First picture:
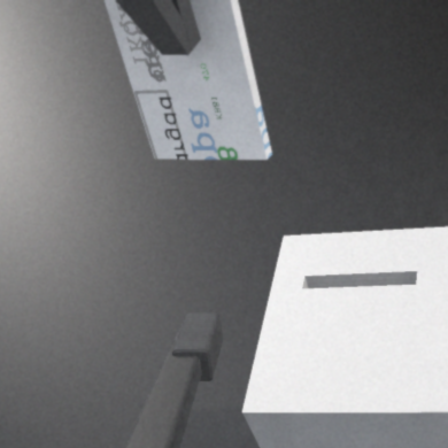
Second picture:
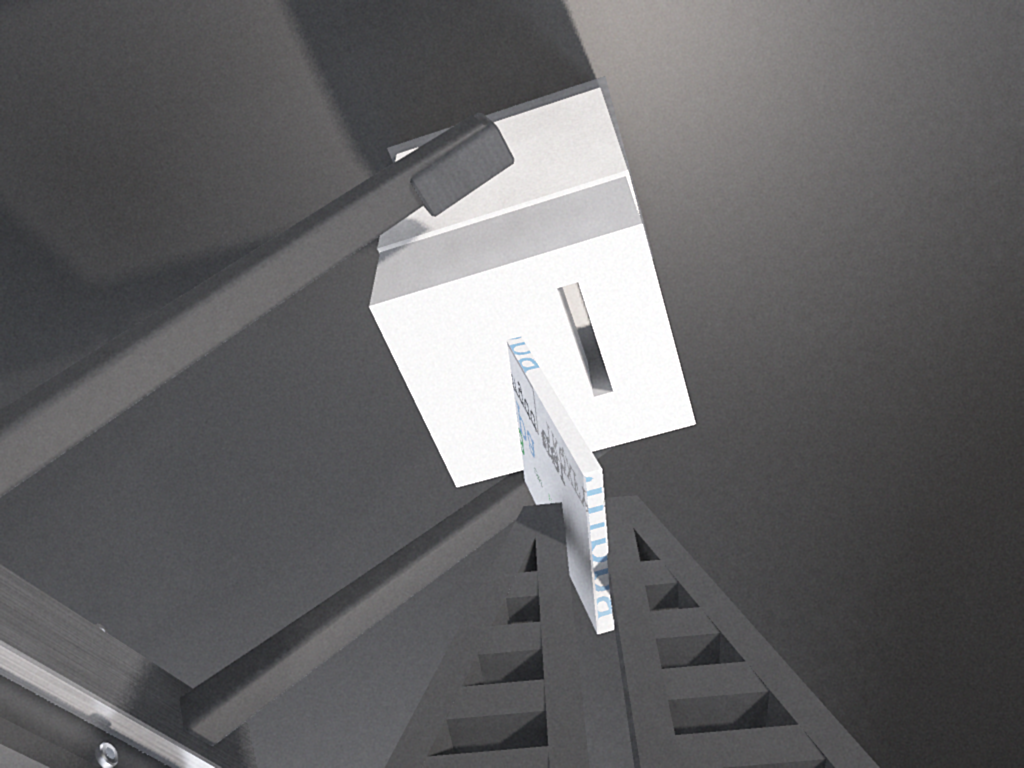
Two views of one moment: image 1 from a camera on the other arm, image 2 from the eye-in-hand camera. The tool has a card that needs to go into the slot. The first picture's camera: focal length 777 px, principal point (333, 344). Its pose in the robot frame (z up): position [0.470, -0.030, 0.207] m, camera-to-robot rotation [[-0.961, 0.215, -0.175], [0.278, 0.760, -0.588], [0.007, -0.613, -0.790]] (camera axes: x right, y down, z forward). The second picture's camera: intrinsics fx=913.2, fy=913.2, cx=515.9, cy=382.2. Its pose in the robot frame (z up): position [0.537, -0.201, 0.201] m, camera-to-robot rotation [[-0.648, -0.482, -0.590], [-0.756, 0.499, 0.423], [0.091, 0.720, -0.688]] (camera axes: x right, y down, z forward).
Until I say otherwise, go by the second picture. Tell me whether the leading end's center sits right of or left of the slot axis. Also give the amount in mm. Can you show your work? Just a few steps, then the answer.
Leading end at (522, 411), slot at (586, 342)
Gap along the axis ≈ 42.5 mm
Pushed straight in, it lands at (514, 268)
Its miss has a component of 62.5 px left
Scale that way ≈ 5.44 px/mm
Offset = 62.5 / 5.44 = 11.5 mm
Answer: Left, 11.5 mm
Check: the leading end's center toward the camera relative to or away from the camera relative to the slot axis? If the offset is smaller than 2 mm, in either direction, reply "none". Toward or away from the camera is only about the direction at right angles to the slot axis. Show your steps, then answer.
The second picture: leading end at (522, 411), slot at (586, 342)
The first picture: leading end at (211, 157), slot at (359, 280)
Let g be the gap along the axis, d the offset away from the second picture's camera, and s the offset to the right in the second picture
s ≈ -11.5 mm
In the second picture it looks 8.1 mm out along the axis: 0.55 g + 0.83 d + 0.05 s = 8.1
In the first picture it looks 28.2 mm out along the axis: 0.7 g - 0.32 d + 0.64 s = 28.2
Solving: g = 42.7 mm, d = -17.8 mm
Answer: Toward
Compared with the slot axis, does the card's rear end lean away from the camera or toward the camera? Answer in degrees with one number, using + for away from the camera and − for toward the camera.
-3
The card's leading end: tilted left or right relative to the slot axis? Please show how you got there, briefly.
Leading end at (522, 411)
30 mm back along its center line: (594, 546)
If it were straight, that would be at (532, 569)
The difference has a component of 64.2 px right
At about 8.79 px/mm, that's 64.2 / 8.79 = 7.3 mm
Its rear end leans asin(7.3 / 30) = 14° that way, so its leading end points left
Answer: Left
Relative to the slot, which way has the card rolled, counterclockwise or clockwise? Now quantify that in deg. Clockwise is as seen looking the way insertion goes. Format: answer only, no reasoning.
Clockwise, 12°
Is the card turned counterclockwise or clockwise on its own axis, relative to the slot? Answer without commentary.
Clockwise
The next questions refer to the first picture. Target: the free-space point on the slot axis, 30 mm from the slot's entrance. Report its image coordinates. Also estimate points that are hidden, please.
(333, 175)
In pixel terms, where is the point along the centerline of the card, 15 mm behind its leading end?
(189, 75)
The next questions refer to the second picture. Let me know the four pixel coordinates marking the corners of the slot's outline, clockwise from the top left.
(556, 288), (578, 281), (614, 391), (593, 397)
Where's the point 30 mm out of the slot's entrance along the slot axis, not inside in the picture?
(603, 441)
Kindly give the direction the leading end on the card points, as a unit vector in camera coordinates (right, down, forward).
[-0.26, -0.48, 0.83]
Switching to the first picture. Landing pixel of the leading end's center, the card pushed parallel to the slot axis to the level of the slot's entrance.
(270, 309)
